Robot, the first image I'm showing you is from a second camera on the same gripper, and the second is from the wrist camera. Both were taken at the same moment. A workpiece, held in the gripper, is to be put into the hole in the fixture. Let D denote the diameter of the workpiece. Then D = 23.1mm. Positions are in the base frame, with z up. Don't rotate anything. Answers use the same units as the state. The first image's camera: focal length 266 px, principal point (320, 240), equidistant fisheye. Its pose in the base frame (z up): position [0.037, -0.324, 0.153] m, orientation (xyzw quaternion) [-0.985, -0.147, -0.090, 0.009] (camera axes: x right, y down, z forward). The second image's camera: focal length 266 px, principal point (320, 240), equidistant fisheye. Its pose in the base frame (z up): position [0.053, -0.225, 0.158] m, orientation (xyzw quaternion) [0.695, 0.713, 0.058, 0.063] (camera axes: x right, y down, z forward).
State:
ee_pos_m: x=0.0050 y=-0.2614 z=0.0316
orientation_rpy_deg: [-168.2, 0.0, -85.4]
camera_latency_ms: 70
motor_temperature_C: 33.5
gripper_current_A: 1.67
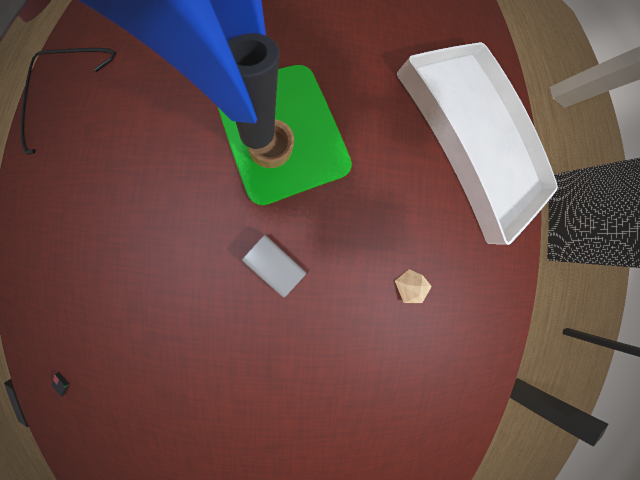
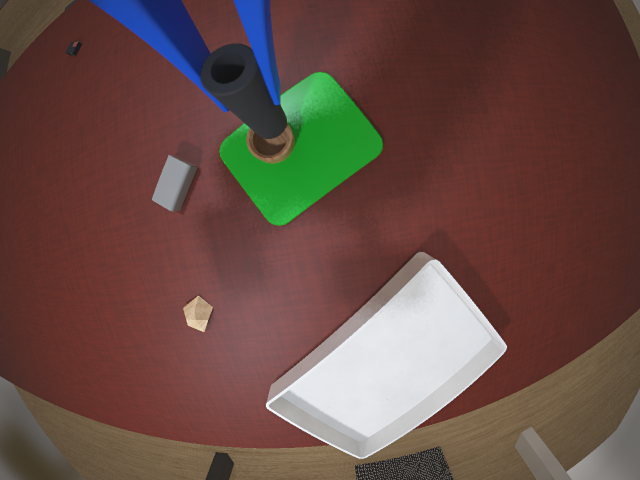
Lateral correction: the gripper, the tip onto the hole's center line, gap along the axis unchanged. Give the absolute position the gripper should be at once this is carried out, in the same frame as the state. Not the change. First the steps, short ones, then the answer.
Now at x=0.0050 y=-0.2614 z=0.0316
Move by x=0.0100 y=-0.0008 z=0.0000
x: 0.0050 + 0.0100 = 0.0150
y: -0.2614 - 0.0008 = -0.2622
z: 0.0316 + 0.0000 = 0.0316
Answer: x=0.0150 y=-0.2622 z=0.0316

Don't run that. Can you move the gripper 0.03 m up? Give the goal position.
x=0.0050 y=-0.2614 z=0.0616
